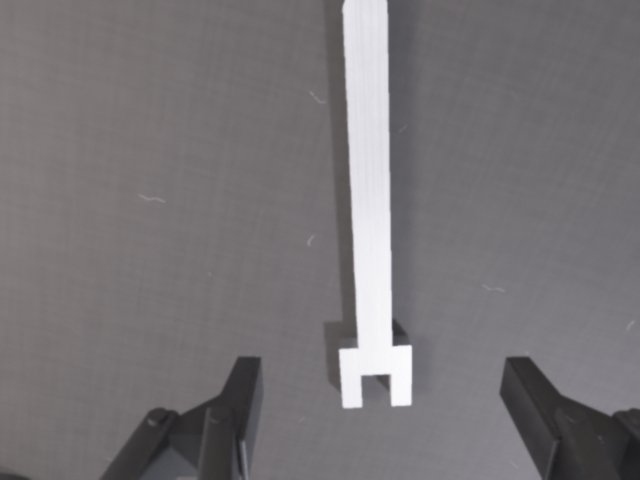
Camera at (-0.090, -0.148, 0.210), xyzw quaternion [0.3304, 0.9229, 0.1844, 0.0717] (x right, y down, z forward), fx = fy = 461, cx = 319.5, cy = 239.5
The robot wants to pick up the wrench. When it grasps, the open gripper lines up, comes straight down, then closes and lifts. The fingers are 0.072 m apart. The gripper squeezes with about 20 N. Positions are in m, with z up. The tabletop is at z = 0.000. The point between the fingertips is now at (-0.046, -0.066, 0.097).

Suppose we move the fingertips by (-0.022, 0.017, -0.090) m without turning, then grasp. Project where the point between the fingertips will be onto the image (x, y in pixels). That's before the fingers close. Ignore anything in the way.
(418, 250)

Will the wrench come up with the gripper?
Yes.

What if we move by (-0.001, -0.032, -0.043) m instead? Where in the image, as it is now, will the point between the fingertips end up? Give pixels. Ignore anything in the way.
(318, 240)

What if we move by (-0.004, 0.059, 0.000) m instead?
(495, 478)

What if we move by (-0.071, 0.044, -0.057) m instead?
(572, 260)

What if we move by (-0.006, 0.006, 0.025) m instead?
(427, 441)
